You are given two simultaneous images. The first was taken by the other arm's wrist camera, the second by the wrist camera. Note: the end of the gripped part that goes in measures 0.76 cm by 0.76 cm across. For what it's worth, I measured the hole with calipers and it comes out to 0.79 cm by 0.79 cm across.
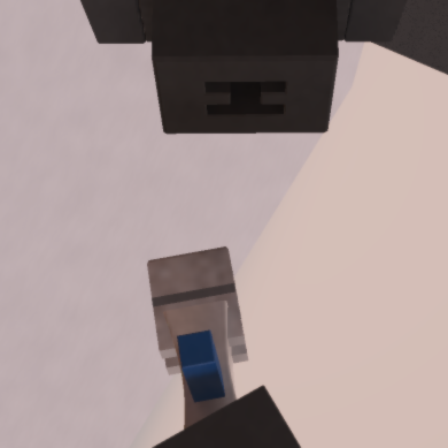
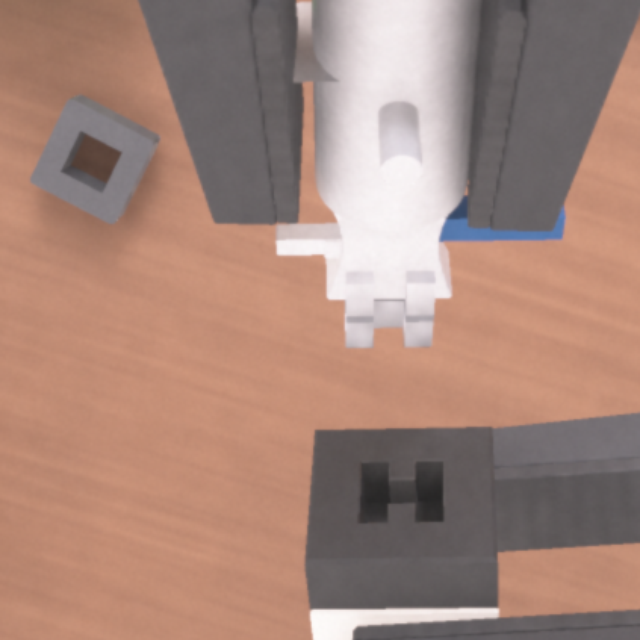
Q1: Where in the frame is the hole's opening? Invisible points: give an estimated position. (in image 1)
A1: (245, 99)
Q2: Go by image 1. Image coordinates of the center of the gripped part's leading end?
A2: (191, 267)
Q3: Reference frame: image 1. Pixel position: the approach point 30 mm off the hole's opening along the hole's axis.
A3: (247, 401)
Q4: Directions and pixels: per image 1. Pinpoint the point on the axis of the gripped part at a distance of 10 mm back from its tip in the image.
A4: (207, 368)
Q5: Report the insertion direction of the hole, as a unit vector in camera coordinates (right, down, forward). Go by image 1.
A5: [-0.01, -0.91, 0.41]
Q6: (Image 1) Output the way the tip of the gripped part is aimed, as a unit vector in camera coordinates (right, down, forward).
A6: [-0.16, -0.87, 0.47]
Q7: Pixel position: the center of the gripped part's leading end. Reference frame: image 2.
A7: (387, 316)
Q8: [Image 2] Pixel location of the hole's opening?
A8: (401, 490)
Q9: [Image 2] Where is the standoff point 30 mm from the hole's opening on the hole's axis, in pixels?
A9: (386, 239)
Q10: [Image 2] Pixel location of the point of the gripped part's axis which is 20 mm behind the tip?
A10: (392, 156)
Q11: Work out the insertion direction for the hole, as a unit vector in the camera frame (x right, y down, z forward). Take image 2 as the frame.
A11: [0.07, 0.76, 0.65]
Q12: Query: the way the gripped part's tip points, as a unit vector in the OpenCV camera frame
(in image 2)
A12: [0.00, 0.64, 0.77]
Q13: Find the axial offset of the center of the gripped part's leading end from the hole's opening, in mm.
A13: 17
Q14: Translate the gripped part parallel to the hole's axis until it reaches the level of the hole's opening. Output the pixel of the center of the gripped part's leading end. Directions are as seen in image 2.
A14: (395, 451)
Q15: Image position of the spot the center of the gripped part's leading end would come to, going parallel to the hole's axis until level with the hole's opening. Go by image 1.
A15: (193, 102)
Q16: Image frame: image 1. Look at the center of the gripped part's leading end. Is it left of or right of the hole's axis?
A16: Left
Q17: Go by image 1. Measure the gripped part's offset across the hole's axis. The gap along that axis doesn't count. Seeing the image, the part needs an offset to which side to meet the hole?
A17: The right
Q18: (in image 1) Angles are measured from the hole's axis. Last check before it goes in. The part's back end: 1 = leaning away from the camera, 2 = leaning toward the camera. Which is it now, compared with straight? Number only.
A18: 2
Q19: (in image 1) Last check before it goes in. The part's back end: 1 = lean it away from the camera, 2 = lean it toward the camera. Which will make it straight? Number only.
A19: 1
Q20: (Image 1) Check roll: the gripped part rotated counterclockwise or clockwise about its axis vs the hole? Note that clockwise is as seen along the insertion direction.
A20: Counterclockwise
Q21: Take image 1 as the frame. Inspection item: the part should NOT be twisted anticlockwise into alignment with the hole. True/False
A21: True
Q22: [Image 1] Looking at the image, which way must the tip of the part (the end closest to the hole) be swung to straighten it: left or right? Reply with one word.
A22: right
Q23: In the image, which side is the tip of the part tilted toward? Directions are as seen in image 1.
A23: Left
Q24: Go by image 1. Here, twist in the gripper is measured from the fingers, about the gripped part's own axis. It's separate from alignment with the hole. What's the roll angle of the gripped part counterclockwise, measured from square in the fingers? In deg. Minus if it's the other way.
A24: 3.1
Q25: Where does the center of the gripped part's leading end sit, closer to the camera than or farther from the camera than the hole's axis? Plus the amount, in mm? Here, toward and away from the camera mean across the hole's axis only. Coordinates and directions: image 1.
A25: 1 mm farther
